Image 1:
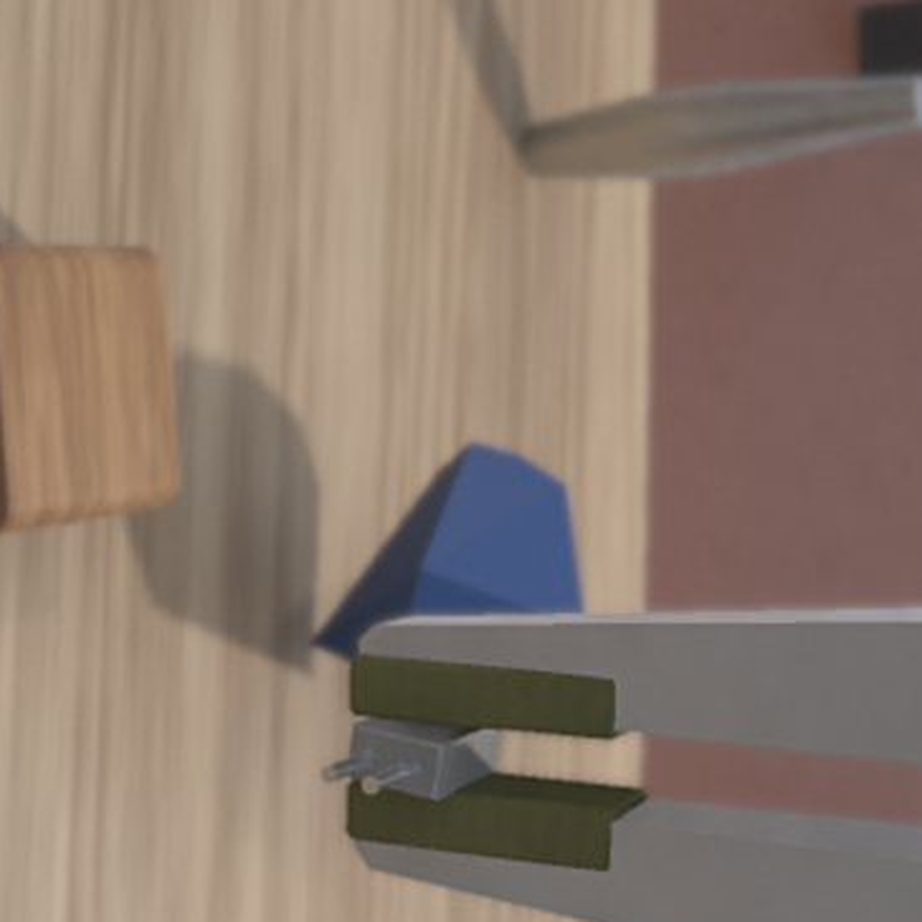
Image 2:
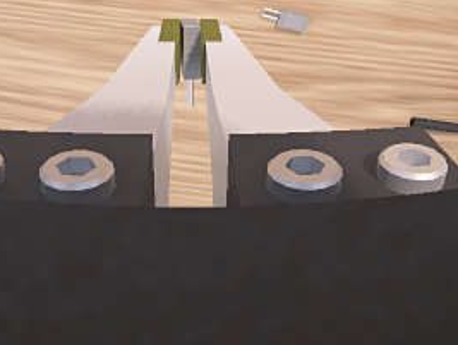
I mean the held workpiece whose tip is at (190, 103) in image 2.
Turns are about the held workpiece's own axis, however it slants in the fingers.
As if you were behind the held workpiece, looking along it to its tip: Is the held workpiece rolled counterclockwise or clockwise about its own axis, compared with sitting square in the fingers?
counterclockwise
